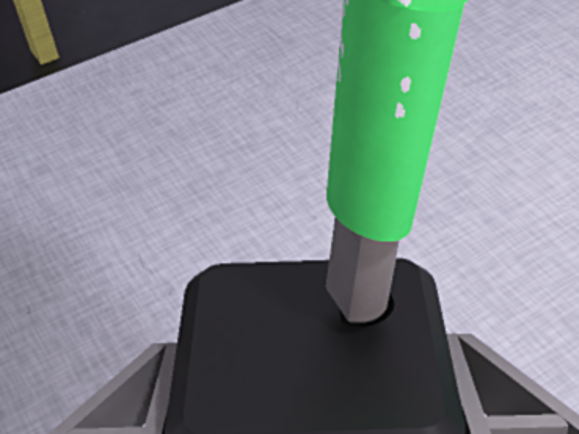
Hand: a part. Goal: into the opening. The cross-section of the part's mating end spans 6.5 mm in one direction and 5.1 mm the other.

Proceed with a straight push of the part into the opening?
Not yet. Swing the part's tail end 6.3 degrees left and 2.3 degrees to the near side, pivoting on its leading end. Twist it 22.0 degrees clockwise, as seen from its tail end. Move the part 1 mm right and 2 mm to the far side. Then guide it straight in.
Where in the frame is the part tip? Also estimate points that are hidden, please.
(353, 301)
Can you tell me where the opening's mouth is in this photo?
(359, 303)
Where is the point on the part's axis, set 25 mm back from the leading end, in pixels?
(392, 55)
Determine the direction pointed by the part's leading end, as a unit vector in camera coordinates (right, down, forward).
[-0.08, 0.76, 0.65]
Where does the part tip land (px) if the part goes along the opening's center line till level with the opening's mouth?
(353, 316)
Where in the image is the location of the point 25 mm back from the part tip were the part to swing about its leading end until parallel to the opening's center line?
(357, 59)
